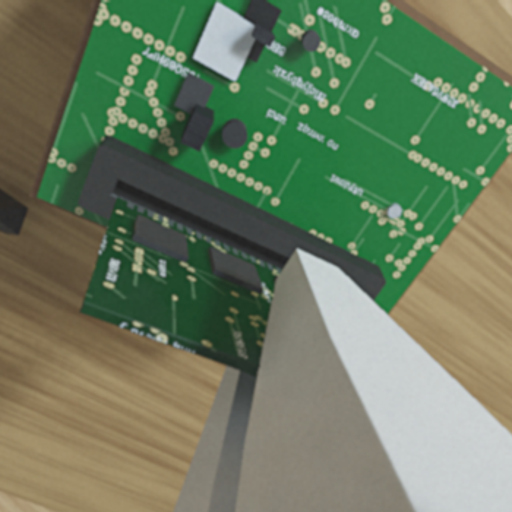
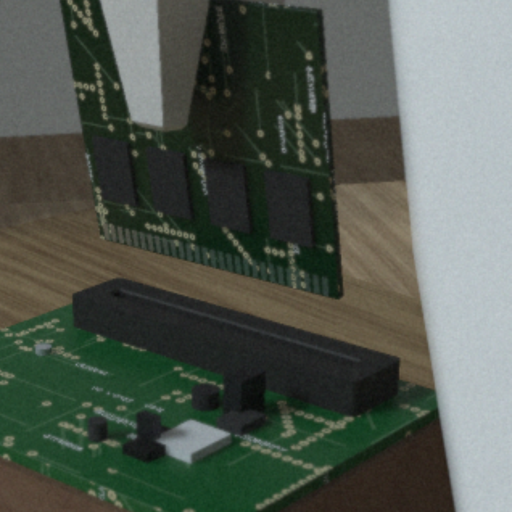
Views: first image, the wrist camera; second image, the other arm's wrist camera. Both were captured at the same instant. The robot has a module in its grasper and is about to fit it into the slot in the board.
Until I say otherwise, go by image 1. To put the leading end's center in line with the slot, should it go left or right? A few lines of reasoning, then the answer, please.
Leading end at (252, 260), slot at (242, 245)
Gap along the axis ≈ 12.8 mm
Pushed straight in, it lands at (250, 233)
Its miss has a component of 8.4 px right
Scale that way ≈ 4.39 px/mm
Offset = 8.4 / 4.39 = 1.9 mm
Final answer: left
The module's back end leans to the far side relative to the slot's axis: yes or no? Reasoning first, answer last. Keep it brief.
Leading end at (252, 260)
20 mm back along its center line: (267, 296)
If it were straight, that would be at (257, 312)
The difference has a component of 14.2 px to the near side
At about 4.71 px/mm, that's 14.2 / 4.71 = 3.0 mm
Its back end leans asin(3.0 / 20) = 9° that way, so its leading end points to the far side
Final answer: no
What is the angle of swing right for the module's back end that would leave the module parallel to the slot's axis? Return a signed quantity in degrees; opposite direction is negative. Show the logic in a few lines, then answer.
Leading end at (252, 260)
20 mm back along its center line: (267, 296)
If it were straight, that would be at (257, 312)
The difference has a component of 10.9 px right
At about 5.56 px/mm, that's 10.9 / 5.56 = 2.0 mm
Its back end leans asin(2.0 / 20) = 6° that way, so its leading end points left
Final answer: -6
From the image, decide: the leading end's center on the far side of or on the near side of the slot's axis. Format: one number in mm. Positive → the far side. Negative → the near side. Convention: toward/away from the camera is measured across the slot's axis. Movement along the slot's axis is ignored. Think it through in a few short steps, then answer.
Image 1: leading end at (252, 260), slot at (242, 245)
Image 2: leading end at (214, 266), slot at (226, 324)
Let g be the gap along the axis, d the offset away from image 1's camera, and s the offset to the right in image 1
s ≈ 1.9 mm
In image 1 it looks 3.1 mm out along the axis: 0.45 g + 0.89 d - 0.01 s = 3.1
In image 2 it looks 11.1 mm out along the axis: 0.94 g + 0.35 d + 0.05 s = 11.1
Solving: g = 12.8 mm, d = -3.0 mm
Final answer: -3.0
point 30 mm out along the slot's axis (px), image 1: (247, 318)
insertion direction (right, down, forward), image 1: [-0.08, -0.59, 0.81]
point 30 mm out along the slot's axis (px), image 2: (227, 174)
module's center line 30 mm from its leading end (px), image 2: (195, 116)
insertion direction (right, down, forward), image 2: [0.01, 0.90, 0.43]
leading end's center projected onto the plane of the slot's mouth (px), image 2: (214, 329)
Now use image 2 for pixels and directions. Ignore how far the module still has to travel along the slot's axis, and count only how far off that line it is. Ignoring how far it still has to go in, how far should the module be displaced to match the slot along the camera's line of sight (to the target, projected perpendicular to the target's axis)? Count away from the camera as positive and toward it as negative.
+2.5 mm
